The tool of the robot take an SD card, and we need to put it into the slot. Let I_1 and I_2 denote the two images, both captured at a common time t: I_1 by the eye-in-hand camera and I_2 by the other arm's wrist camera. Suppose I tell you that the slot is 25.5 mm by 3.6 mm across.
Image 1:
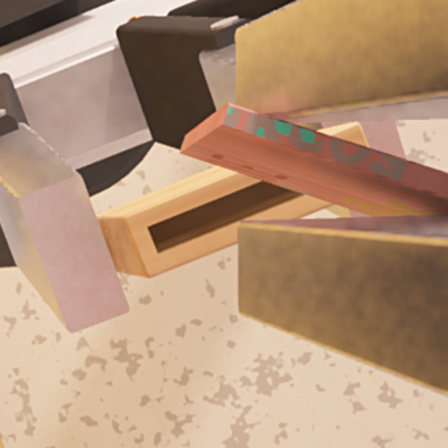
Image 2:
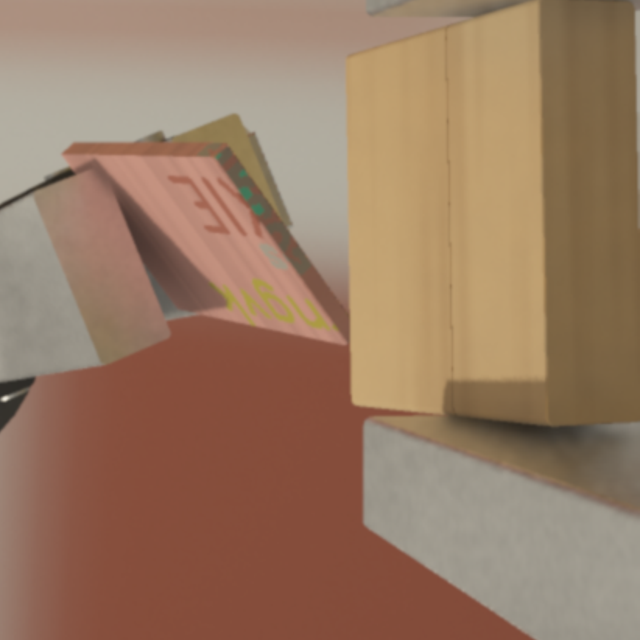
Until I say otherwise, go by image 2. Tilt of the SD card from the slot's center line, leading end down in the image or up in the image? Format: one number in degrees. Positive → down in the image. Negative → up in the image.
7

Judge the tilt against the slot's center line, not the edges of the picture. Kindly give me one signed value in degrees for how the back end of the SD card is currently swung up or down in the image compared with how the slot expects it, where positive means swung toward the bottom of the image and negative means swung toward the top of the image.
-7°
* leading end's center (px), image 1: [290, 179]
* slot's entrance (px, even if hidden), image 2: [387, 229]
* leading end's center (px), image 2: [288, 246]

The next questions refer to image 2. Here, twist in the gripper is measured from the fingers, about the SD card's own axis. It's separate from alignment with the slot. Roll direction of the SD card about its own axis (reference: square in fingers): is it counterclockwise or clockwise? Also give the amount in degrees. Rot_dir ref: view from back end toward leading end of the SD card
clockwise, 20°

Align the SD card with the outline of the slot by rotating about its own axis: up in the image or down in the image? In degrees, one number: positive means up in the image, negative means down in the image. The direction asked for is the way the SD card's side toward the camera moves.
41

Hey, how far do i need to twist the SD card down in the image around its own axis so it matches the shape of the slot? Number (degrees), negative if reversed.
-41
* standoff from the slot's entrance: 13 mm
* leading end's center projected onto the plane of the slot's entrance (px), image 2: [369, 239]
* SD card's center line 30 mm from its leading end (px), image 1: [360, 161]

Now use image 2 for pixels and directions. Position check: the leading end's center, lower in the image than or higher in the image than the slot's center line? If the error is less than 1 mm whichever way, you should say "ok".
ok

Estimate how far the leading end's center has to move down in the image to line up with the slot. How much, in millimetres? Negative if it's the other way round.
-1
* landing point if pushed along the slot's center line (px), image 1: [254, 183]

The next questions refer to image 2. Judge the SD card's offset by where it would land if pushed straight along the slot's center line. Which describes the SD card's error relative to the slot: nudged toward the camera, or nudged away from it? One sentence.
It's nudged toward the camera.
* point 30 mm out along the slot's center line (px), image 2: [218, 245]
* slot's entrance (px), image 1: [253, 200]

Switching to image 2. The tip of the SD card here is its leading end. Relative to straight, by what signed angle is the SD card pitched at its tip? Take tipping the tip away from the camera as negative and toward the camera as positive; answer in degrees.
-3°

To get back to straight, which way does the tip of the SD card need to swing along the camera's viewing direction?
Toward the camera
